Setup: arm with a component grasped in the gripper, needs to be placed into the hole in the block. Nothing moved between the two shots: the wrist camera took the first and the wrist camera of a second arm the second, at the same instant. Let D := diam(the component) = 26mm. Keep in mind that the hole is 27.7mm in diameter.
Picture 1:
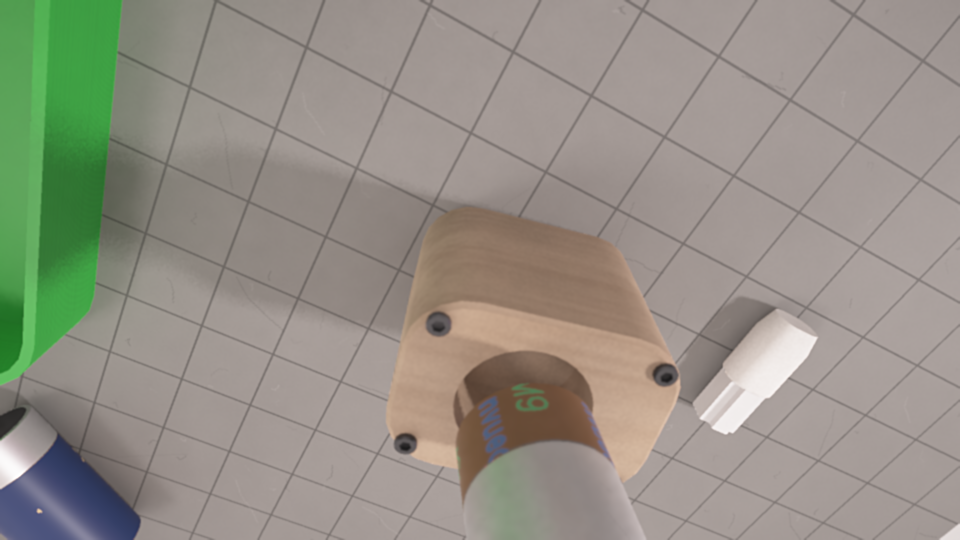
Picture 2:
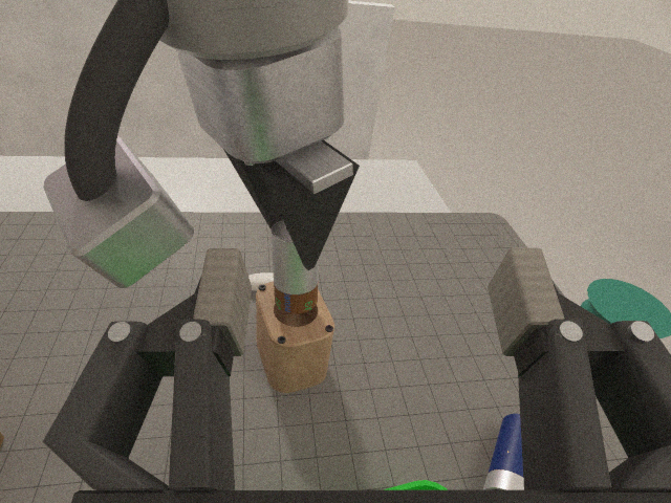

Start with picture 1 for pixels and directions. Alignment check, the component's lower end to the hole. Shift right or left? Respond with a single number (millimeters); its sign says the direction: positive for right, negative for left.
0.1
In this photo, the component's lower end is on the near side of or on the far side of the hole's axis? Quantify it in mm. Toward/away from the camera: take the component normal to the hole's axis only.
0.3 mm to the near side
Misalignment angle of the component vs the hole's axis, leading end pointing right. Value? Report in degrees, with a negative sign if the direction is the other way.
-7
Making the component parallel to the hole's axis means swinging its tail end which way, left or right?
left
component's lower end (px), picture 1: x=525, y=438
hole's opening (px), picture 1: x=523, y=408
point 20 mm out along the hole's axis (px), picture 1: x=530, y=486
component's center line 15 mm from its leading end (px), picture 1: x=543, y=503
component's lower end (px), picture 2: x=296, y=299
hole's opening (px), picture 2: x=295, y=309
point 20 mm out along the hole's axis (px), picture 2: x=297, y=286
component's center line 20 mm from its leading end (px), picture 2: x=295, y=273
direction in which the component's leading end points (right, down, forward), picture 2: [-0.04, 0.83, 0.55]
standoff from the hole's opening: 8.9 mm
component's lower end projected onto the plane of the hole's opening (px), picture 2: x=295, y=309
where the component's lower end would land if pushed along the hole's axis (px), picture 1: x=522, y=407
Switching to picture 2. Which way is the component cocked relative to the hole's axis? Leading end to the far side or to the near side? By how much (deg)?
6° to the near side
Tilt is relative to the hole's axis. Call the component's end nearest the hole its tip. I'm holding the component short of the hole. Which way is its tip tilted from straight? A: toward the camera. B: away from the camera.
A
